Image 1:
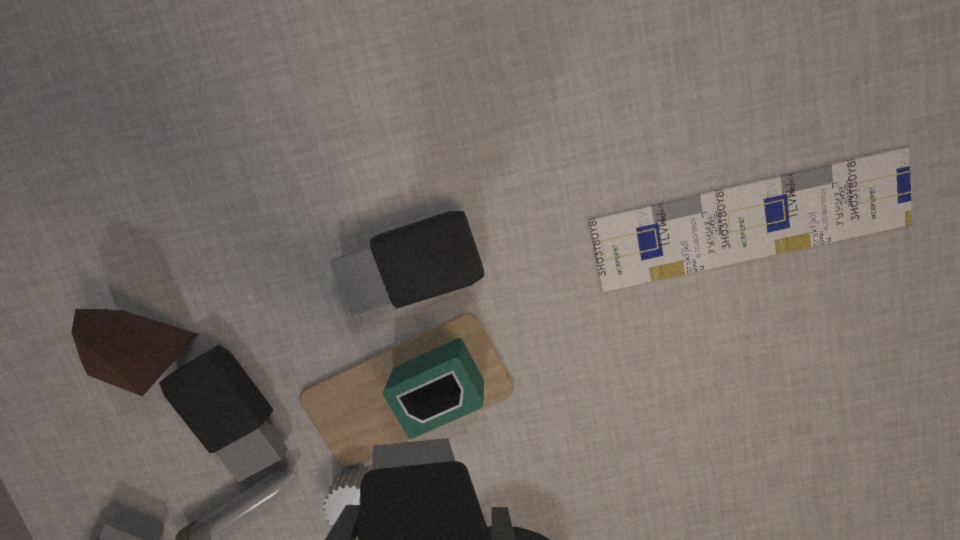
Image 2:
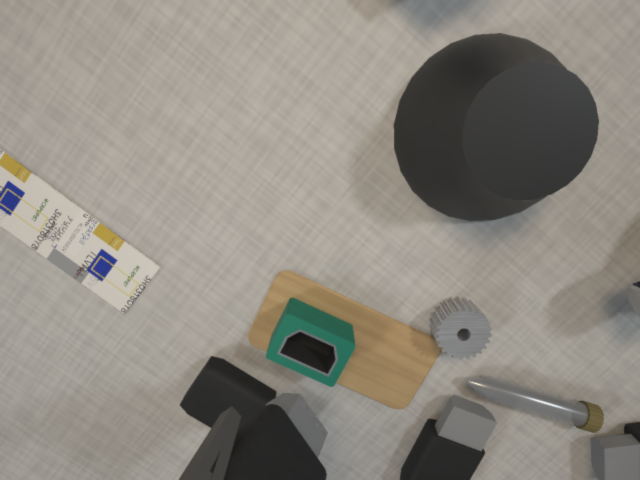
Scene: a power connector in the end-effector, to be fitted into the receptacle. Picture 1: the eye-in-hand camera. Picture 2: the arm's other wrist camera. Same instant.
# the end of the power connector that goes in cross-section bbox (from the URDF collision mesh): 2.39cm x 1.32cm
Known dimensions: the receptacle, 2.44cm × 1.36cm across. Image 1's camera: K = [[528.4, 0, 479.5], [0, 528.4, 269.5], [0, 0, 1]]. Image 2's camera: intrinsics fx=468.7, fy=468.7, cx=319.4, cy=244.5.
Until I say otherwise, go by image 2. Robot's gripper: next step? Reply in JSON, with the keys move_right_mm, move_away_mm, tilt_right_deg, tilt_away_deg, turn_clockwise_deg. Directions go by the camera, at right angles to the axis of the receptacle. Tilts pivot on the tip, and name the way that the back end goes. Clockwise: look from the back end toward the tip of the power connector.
{"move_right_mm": 1.4, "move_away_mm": -3.6, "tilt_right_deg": 13, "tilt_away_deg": 5, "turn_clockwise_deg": -27}
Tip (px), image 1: [411, 460]
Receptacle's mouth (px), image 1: [433, 399]
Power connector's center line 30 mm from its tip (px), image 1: [419, 515]
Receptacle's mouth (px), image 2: [310, 351]
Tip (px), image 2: [300, 421]
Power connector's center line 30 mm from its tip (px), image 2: [272, 471]
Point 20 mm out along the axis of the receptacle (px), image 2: [308, 373]
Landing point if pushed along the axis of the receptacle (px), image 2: [306, 358]
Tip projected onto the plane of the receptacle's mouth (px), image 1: [428, 391]
